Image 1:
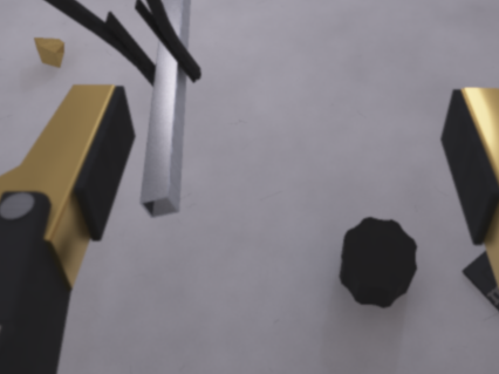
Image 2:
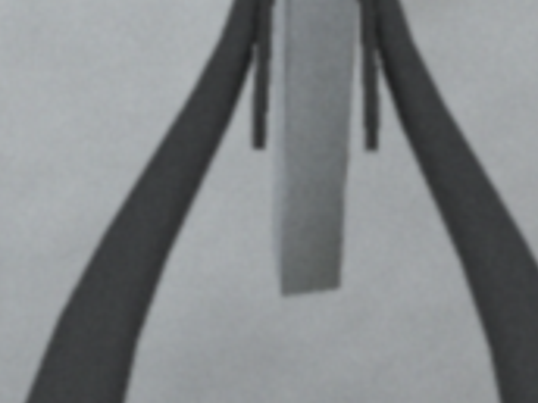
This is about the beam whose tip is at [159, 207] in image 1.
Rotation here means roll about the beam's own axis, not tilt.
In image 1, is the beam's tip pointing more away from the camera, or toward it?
toward
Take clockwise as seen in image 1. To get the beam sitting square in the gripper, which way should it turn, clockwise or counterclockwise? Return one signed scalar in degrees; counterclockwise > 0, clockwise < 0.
11
